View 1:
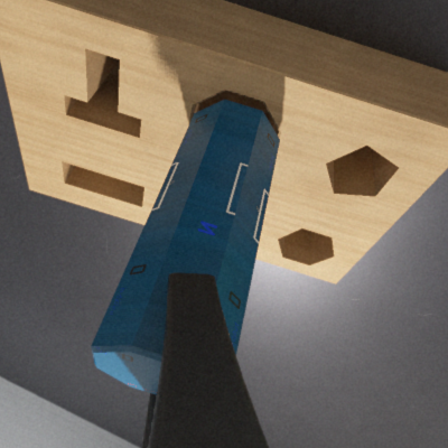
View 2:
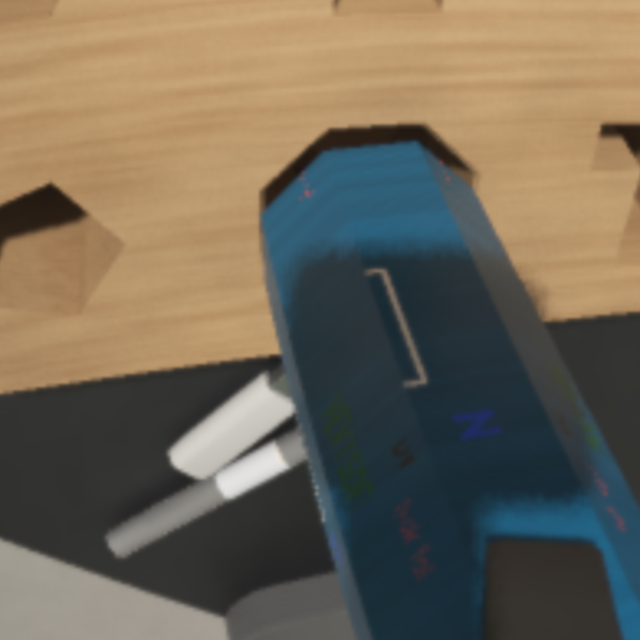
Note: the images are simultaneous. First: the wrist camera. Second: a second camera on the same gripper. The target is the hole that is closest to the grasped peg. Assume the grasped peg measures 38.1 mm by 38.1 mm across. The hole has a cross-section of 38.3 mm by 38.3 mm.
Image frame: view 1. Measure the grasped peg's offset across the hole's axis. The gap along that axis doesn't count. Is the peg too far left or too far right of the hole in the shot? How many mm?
Right, 1 mm

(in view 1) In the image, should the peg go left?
Yes

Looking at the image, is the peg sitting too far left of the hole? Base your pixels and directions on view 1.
No

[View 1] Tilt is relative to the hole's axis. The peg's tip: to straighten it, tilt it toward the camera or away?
Away, by 3°.

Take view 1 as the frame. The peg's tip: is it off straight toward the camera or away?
Toward, by 3°.

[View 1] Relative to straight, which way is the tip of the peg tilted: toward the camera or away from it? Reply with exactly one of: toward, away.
toward
